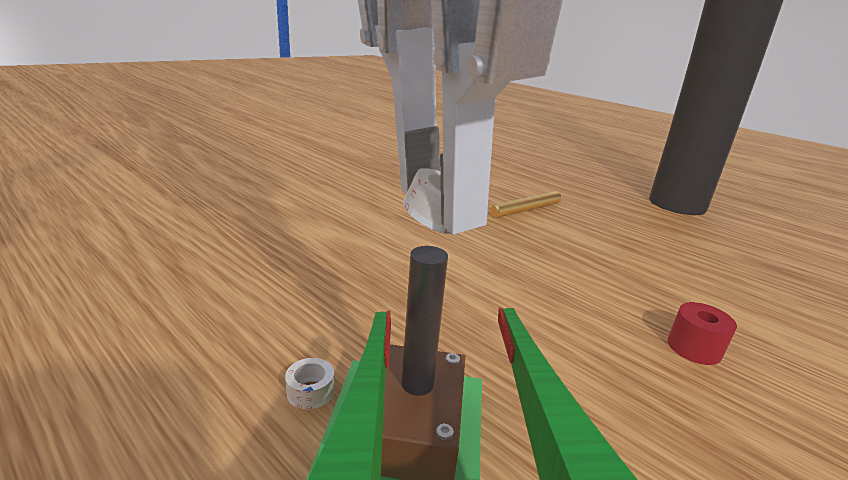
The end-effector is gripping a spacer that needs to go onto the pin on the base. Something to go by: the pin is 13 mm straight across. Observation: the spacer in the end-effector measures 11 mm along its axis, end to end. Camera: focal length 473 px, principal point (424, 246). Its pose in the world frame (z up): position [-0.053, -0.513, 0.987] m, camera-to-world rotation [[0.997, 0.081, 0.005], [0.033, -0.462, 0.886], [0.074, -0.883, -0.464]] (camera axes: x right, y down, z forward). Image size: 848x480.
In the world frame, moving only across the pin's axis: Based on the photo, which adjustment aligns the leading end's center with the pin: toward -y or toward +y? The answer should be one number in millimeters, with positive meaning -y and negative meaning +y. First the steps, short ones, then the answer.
Move to the right ≈ 0.1 mm, along [1.00, -0.02, 0.00]
Move away from the viewer ≈ 1.1 mm, along [0.02, 1.00, 0.00]
y: 0.1 × -0.02 + 1.1 × 1.0 = 1.1 mm
Answer: -1.1

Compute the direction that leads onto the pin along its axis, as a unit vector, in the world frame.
[0.00, 0.00, -1.00]

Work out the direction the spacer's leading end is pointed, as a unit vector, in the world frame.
[-0.35, 0.03, -0.93]

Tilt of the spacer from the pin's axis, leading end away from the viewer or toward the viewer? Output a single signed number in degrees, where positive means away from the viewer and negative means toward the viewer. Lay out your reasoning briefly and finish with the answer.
Leading end at (432, 215)
10 mm back along its center line: (446, 189)
If it were straight, that would be at (435, 186)
The difference has a component of 0.2 px toward the viewer
At about 1.11 px/mm, that's 0.2 / 1.11 = 0.2 mm
Its top leans asin(0.2 / 10) = 1° that way, so its leading end points away from the viewer
Answer: 1

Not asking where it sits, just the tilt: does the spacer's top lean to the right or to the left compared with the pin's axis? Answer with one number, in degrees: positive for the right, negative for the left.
21

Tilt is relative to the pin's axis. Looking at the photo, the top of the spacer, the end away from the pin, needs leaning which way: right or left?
left
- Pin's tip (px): (429, 254)
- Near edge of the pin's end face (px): (428, 263)
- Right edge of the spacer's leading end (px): (461, 228)
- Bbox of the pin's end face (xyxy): [410, 245, 448, 263]
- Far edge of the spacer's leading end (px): (433, 202)
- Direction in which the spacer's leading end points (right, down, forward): [-0.42, 0.78, 0.45]
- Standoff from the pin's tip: 15.2 mm
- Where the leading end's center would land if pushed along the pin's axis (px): (428, 256)
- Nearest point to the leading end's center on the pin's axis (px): (432, 213)
